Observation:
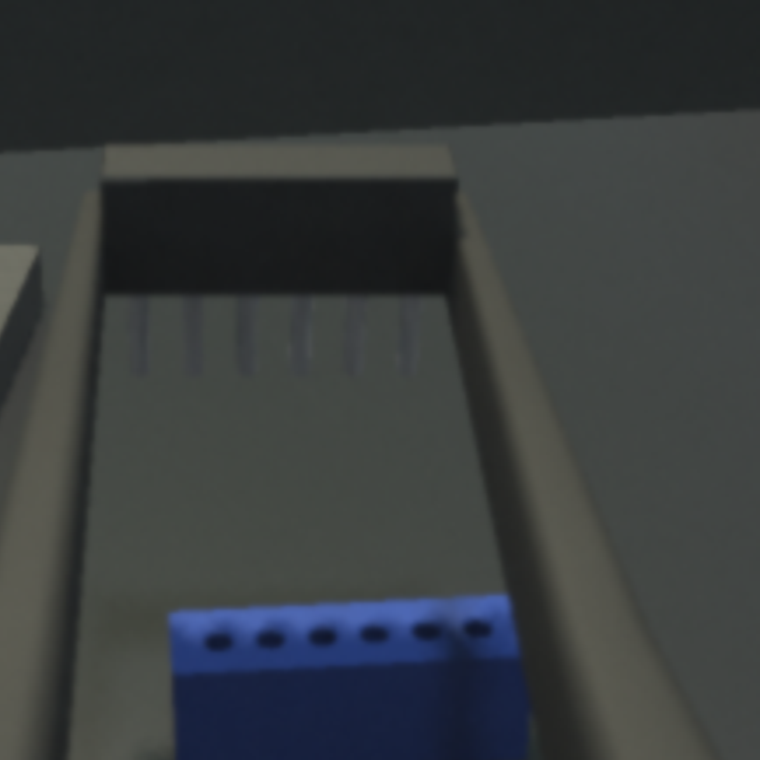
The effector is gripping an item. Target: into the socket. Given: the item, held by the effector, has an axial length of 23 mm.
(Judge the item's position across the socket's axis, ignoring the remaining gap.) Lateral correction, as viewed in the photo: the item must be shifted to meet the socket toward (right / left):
Right
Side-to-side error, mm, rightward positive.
-7.5 mm
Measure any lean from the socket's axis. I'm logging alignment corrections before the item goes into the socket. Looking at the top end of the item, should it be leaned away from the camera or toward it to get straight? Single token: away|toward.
away
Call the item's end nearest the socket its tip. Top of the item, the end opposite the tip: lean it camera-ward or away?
Away
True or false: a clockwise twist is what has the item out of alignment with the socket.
True
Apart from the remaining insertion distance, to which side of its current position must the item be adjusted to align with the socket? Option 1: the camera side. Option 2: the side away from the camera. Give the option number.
1
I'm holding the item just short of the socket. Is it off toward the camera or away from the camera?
It's off away from the camera.
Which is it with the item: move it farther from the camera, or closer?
Move it closer to the camera, 8.7 mm.
